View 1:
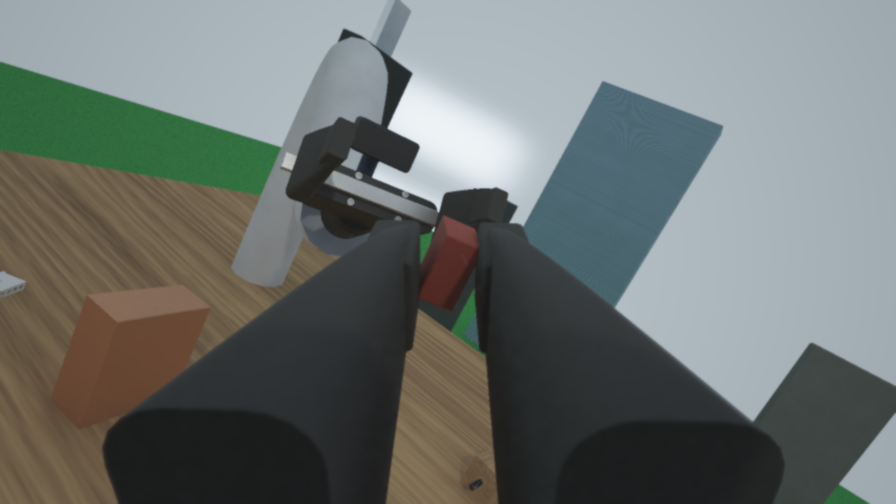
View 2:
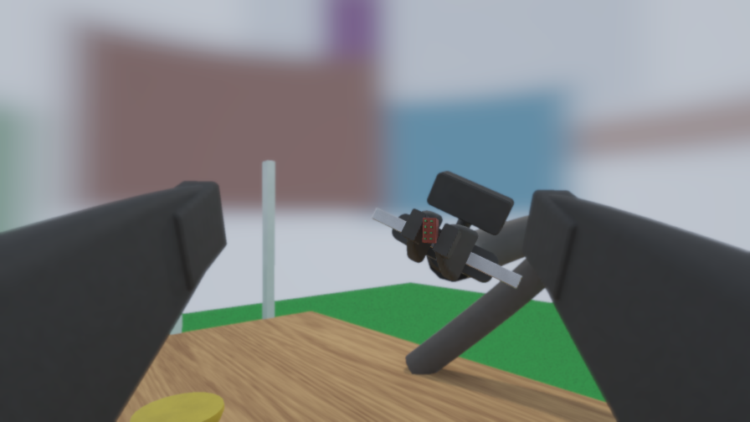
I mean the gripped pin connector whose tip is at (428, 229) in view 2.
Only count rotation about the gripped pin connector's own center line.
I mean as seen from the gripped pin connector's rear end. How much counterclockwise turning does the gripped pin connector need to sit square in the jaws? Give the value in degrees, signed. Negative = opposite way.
23

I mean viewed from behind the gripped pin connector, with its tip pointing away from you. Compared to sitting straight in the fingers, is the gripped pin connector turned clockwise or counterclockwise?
Clockwise

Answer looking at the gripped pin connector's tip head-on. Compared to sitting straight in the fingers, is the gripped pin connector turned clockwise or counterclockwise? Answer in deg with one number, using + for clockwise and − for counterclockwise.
-23
